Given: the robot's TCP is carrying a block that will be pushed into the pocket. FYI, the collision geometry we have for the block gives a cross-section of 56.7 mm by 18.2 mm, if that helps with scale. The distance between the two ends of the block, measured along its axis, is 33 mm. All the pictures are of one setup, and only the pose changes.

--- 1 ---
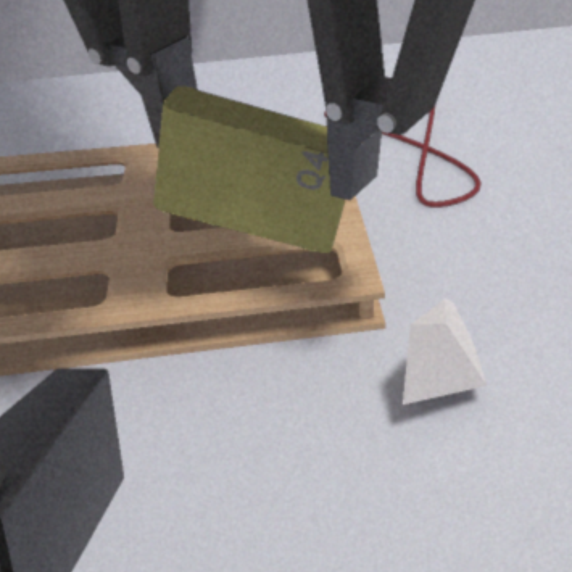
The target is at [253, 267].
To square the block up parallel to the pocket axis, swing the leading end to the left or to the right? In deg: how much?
16 degrees right
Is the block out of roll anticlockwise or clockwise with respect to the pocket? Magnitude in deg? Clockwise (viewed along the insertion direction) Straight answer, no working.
14 degrees clockwise
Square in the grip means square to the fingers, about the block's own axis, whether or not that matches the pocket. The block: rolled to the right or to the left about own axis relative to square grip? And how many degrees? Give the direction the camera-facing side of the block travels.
26 degrees right
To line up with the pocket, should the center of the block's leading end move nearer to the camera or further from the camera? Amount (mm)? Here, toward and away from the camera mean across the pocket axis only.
4 mm further

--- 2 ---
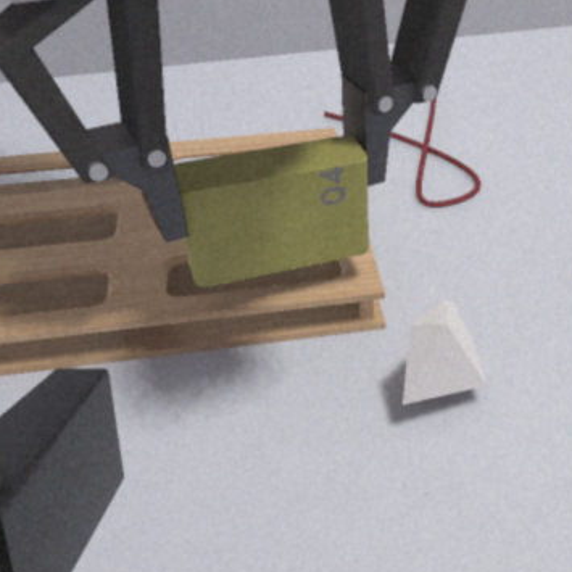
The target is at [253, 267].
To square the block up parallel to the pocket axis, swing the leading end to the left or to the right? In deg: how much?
0 degrees
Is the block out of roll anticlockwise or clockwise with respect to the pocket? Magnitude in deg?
9 degrees anticlockwise
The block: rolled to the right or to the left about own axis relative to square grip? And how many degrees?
9 degrees left
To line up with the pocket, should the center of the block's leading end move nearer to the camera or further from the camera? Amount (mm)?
11 mm further

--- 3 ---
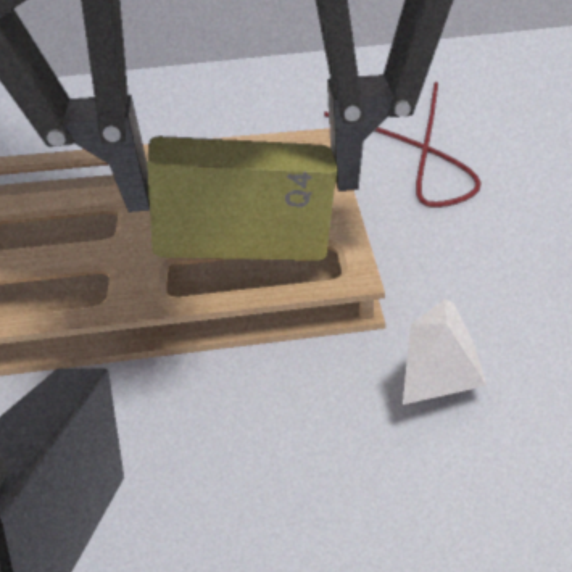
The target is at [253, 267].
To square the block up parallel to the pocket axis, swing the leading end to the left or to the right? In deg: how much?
9 degrees right
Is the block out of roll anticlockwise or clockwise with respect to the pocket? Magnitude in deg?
0 degrees
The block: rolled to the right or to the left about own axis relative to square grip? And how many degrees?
0 degrees
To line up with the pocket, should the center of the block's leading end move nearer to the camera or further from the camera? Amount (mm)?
3 mm nearer

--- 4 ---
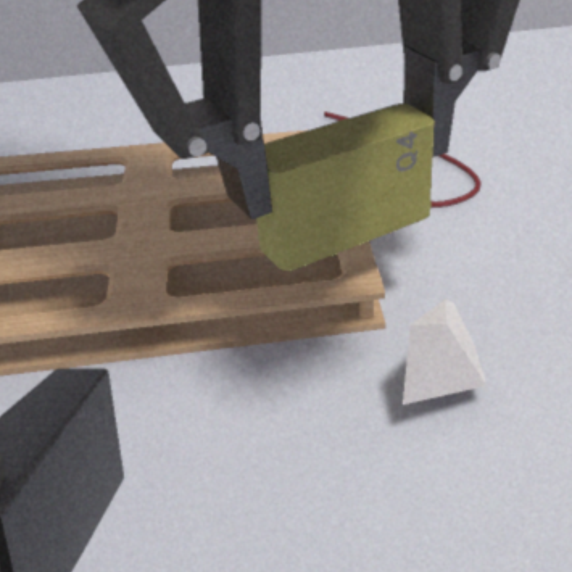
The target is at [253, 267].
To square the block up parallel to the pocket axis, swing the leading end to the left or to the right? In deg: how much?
0 degrees
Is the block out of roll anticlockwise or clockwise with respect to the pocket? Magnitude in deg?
24 degrees anticlockwise
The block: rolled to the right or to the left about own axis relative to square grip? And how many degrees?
0 degrees
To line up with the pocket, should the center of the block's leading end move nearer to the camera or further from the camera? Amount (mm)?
8 mm further

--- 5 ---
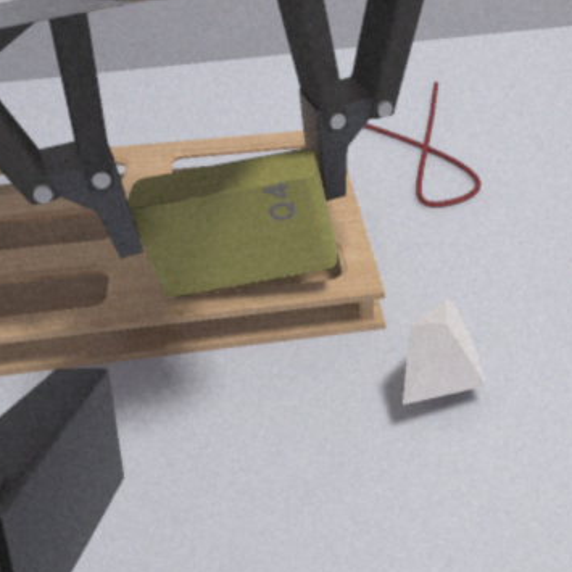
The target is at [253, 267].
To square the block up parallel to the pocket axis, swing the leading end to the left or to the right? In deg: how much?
9 degrees left
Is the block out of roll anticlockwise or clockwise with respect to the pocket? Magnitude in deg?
6 degrees clockwise
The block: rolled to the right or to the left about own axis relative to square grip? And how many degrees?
20 degrees left
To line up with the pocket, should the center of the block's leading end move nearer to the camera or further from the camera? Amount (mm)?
9 mm further

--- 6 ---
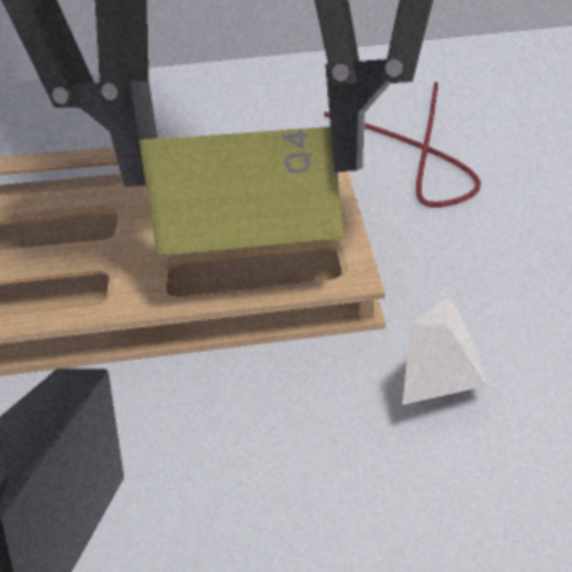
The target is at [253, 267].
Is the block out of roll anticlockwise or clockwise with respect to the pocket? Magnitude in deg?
1 degree clockwise
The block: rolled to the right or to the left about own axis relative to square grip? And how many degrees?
14 degrees right
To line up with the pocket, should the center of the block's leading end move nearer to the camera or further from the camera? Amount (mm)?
13 mm further

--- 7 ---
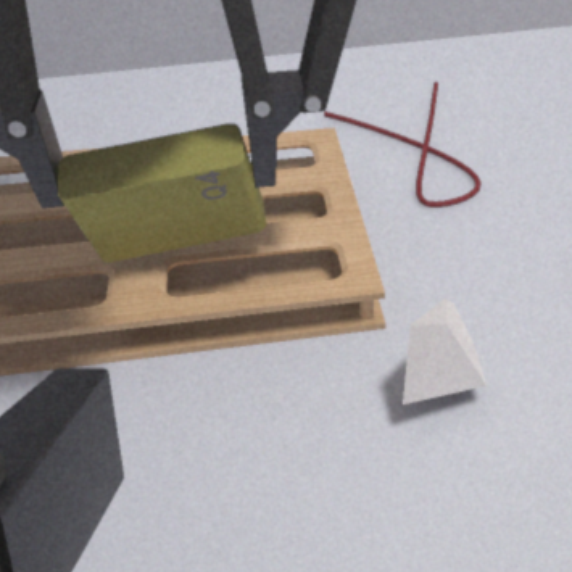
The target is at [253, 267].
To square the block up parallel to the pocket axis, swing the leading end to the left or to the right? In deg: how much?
9 degrees left
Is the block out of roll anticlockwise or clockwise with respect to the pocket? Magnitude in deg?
0 degrees
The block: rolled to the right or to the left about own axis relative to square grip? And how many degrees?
1 degree right
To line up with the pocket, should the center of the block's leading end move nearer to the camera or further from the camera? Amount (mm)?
15 mm nearer

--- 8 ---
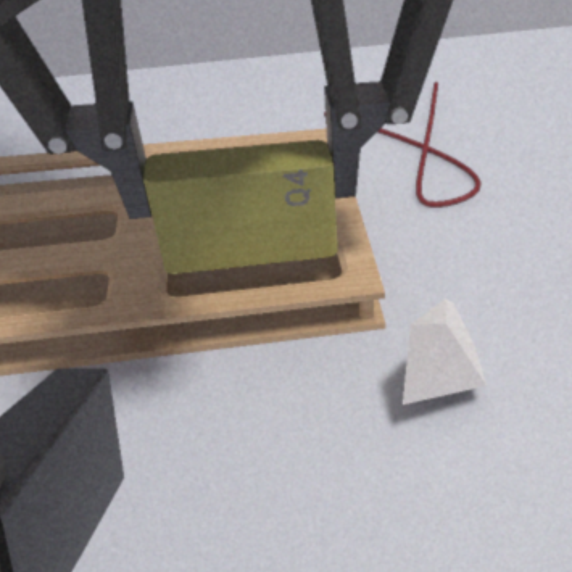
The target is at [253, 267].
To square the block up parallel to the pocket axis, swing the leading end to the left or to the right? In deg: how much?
0 degrees
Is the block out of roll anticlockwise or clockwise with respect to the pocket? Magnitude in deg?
0 degrees
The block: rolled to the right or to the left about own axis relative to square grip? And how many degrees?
0 degrees
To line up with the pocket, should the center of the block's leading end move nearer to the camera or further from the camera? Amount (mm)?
0 mm
